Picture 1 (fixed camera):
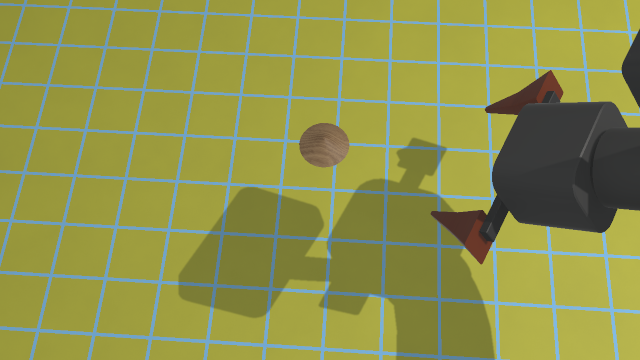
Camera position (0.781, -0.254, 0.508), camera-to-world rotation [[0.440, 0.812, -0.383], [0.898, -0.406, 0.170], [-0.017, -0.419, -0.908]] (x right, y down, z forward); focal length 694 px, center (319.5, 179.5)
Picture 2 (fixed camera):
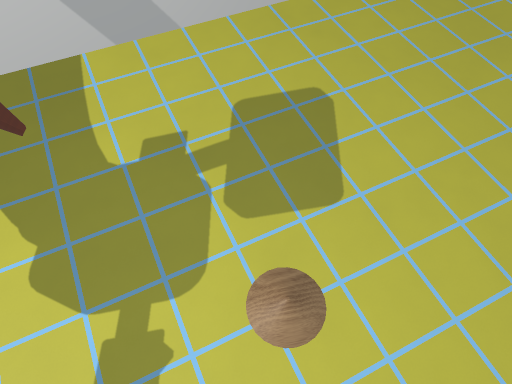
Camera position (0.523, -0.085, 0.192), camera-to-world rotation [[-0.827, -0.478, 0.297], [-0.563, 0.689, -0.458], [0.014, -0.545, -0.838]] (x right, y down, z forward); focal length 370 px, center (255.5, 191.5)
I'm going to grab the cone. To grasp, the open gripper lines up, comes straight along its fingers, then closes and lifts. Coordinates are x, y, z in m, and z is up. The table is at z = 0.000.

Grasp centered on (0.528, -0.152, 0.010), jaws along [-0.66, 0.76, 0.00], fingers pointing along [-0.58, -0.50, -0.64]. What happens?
The fingers miss it, and close on air.
